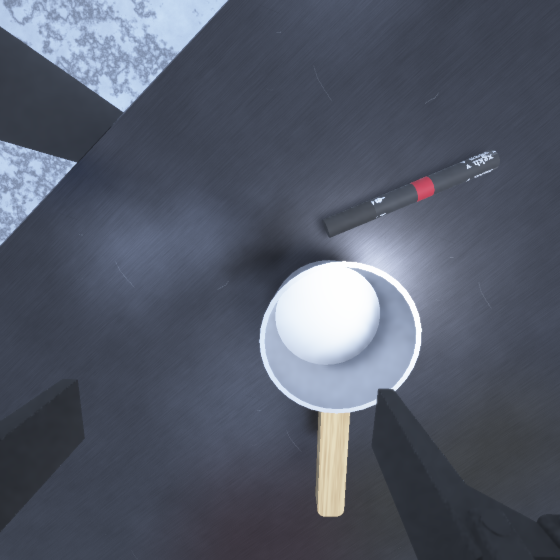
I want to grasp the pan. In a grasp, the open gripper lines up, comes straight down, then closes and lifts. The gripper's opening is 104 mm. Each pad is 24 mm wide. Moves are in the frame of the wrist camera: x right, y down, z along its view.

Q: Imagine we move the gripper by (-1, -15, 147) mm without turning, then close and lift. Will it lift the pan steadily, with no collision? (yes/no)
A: yes
